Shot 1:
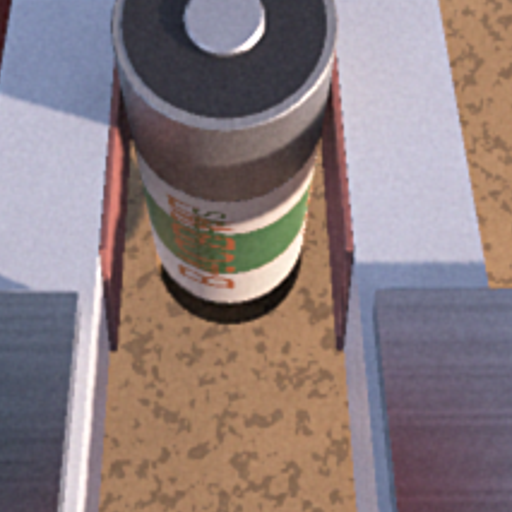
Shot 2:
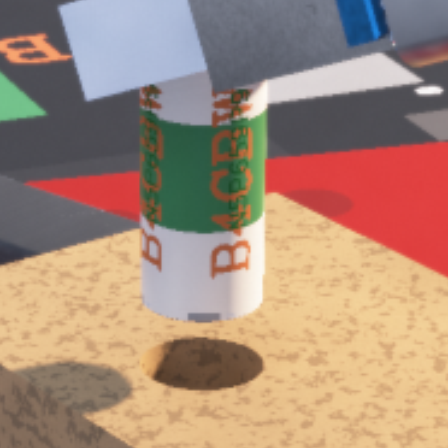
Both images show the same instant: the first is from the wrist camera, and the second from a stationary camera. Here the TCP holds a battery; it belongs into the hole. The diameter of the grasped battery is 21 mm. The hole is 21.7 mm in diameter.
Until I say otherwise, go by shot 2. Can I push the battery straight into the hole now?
Yes. It's lined up and straight, so guide it straight in.
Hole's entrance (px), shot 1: x=229, y=252
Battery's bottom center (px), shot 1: x=228, y=229
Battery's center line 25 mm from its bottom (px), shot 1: x=227, y=174
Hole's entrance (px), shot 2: x=201, y=363
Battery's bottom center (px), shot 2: x=201, y=298
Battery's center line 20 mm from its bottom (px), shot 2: x=202, y=189
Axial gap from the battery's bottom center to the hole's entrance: 12 mm
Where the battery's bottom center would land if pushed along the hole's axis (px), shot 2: x=200, y=363
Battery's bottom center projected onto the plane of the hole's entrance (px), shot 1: x=228, y=252
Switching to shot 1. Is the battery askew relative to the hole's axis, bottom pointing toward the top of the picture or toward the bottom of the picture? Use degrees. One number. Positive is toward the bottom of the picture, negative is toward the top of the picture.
0
